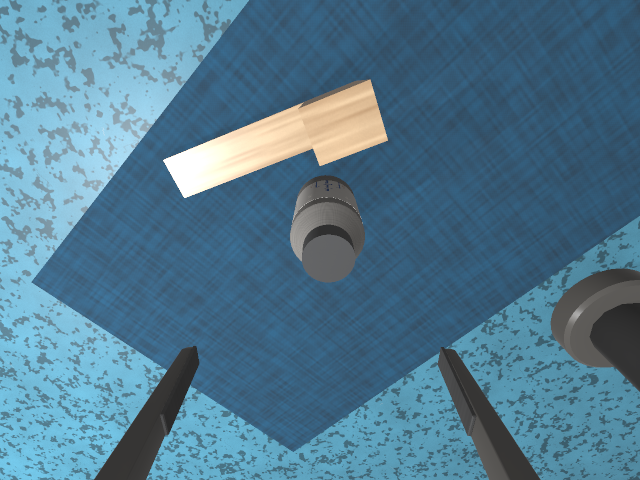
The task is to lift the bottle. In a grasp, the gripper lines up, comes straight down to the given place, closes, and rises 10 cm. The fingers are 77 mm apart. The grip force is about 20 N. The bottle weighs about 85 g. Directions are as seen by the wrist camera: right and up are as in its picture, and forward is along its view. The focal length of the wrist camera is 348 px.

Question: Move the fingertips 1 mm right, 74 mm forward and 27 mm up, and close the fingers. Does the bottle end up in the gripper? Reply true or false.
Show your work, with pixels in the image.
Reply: Open fingertips: (248, 258) and (392, 259)
Their height above the table: 88 mm
Way in: clear.
The fingers overlap it by 4 mm from their tips.
Width at the pads: 27 mm
Once gripped, the pads press on it head-on.
Weight: about 85 g
Center of mass: (326, 223), 2 mm horizontally from the middle of where it's gripped
The pads can hold that.
Answer: true

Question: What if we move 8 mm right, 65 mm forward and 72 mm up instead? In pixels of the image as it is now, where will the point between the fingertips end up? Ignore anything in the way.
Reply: (334, 170)

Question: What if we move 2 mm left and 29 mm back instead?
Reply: (310, 395)
